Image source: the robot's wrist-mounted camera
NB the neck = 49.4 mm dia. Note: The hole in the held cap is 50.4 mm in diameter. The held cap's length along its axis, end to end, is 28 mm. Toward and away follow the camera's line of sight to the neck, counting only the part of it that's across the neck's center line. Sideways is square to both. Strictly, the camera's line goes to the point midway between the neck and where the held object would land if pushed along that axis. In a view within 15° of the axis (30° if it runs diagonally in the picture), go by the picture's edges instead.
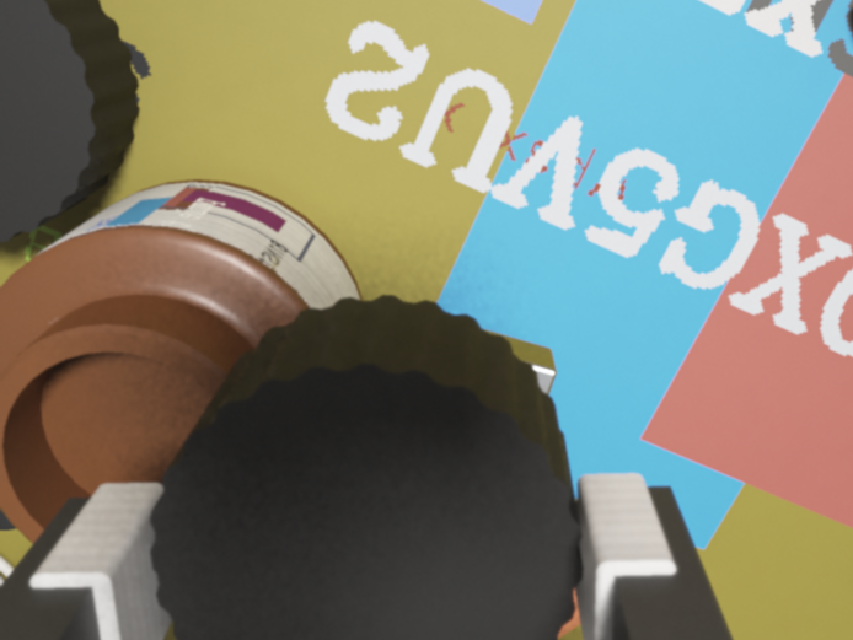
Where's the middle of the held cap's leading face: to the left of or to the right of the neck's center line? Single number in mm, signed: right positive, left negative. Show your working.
Leading end at (386, 467), neck at (123, 462)
Gap along the axis ≈ 18.2 mm
Pushed straight on, it lands at (394, 419)
Its miss has a component of 230.2 px right
Scale that way ≈ 5.94 px/mm
Offset = 230.2 / 5.94 = 38.8 mm
Answer: 38.8
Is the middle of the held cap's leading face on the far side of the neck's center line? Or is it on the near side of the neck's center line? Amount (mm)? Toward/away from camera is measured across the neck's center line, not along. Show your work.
Leading end at (386, 467), neck at (123, 462)
Gap along the axis ≈ 18.2 mm
Pushed straight on, it lands at (394, 419)
Its miss has a component of 142.9 px to the near side
Scale that way ≈ 5.25 px/mm
Offset = 142.9 / 5.25 = 27.2 mm
Answer: 27.2 mm to the near side
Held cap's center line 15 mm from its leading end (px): (376, 515)
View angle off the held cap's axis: 27°
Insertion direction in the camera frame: [-0.02, -0.35, 0.94]
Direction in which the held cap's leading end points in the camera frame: [-0.01, -0.35, 0.94]
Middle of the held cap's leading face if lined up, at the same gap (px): (86, 514)
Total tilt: 1°
